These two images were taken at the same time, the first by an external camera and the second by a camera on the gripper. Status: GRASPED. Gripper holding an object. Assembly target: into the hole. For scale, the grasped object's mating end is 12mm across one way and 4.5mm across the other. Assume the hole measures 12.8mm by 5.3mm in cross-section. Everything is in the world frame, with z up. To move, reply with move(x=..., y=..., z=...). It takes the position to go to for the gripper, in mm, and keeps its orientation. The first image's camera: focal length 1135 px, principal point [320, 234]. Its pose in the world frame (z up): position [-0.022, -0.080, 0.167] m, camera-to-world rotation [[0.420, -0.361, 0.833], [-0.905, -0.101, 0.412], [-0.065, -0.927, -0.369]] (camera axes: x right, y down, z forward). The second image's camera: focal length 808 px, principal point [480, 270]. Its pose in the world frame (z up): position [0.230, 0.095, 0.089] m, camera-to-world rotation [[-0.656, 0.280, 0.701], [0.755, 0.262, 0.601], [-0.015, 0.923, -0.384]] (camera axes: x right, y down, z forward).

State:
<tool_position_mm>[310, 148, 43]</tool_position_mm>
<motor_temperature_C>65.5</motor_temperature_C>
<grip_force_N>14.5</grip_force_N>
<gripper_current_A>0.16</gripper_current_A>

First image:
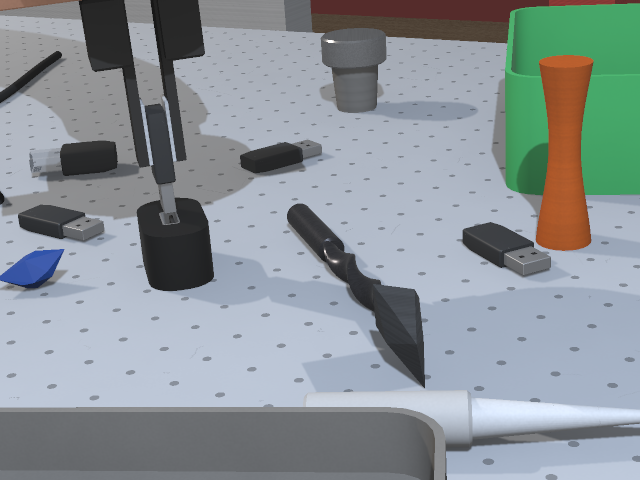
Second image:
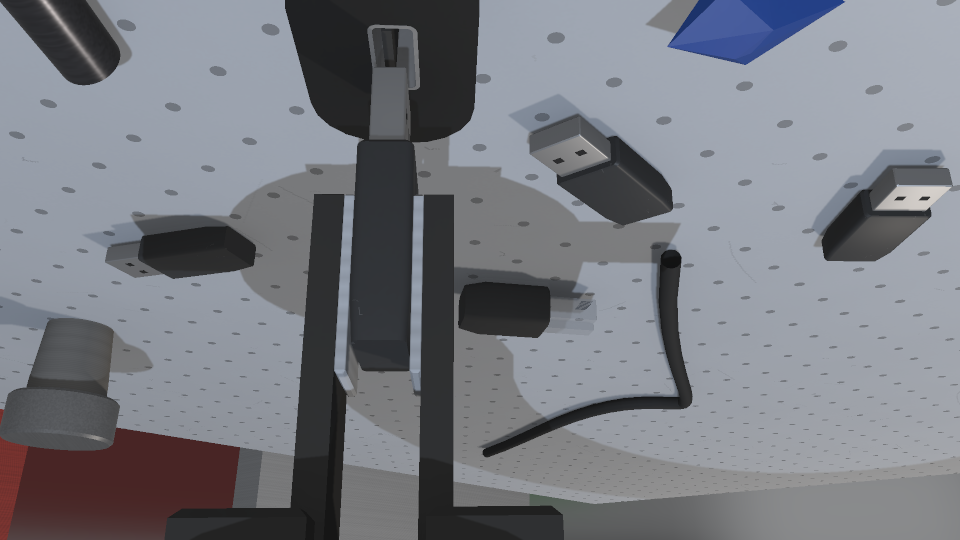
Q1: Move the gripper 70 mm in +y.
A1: move(x=310, y=218, z=43)
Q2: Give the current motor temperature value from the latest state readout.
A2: 65.5 C
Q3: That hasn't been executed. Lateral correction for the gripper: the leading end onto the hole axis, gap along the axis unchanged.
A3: move(x=306, y=146, z=43)
